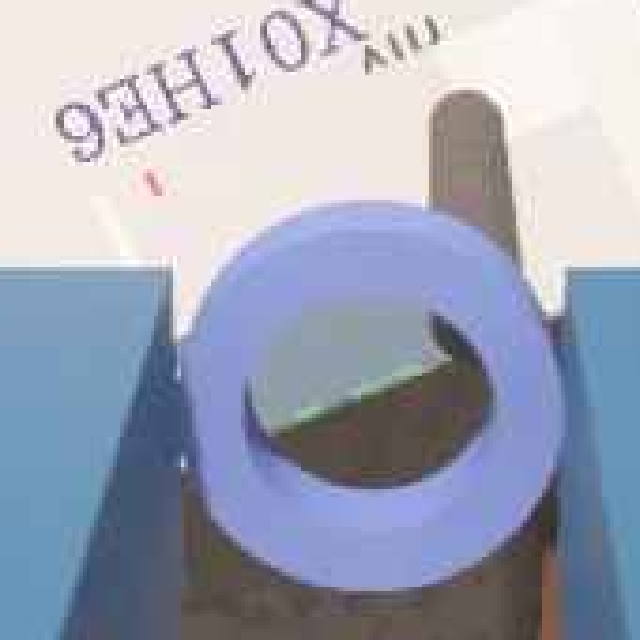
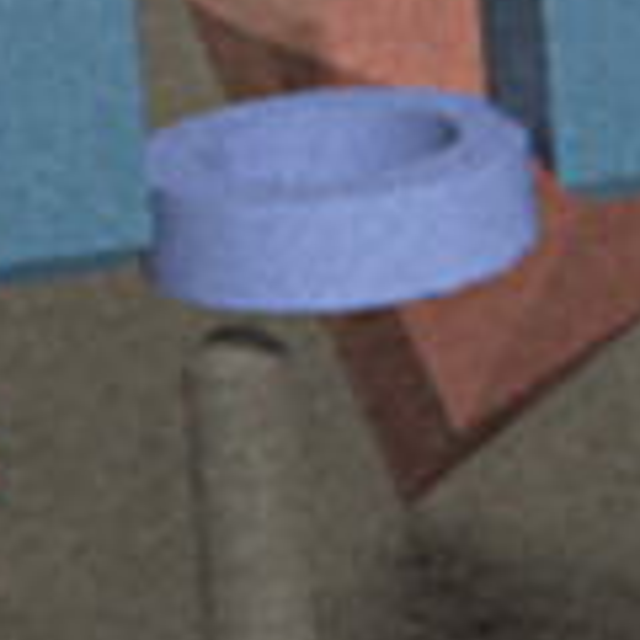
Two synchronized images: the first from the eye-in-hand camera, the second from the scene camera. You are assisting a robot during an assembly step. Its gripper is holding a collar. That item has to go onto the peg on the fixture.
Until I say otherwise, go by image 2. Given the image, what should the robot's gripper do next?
Move the collar 7 mm left. Then push it straight on.
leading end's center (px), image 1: [371, 378]
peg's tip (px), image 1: [480, 329]
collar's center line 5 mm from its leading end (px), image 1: [369, 406]
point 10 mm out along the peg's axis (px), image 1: [483, 383]
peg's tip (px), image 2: [233, 333]
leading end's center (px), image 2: [339, 249]
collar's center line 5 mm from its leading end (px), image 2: [332, 170]
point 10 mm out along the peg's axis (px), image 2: [219, 171]
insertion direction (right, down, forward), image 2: [0.07, 0.99, 0.15]
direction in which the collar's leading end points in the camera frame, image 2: [0.07, 0.99, 0.15]
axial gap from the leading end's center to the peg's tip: 4 mm
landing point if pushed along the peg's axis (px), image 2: [344, 305]
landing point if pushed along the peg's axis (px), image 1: [372, 359]
